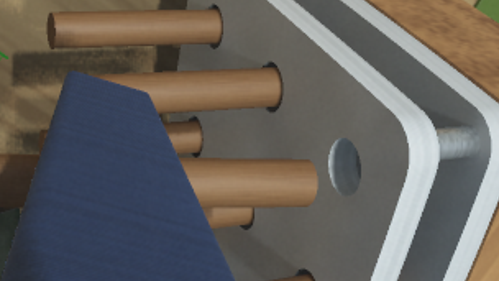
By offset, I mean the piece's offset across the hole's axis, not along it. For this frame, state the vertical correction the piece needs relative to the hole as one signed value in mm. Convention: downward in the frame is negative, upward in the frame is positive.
+2 mm

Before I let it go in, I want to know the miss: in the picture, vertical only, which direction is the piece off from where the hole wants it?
Down

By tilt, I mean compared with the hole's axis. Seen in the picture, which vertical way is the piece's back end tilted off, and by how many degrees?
Up, 5°

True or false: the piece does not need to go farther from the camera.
False

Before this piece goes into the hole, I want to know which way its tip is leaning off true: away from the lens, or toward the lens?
Toward the lens
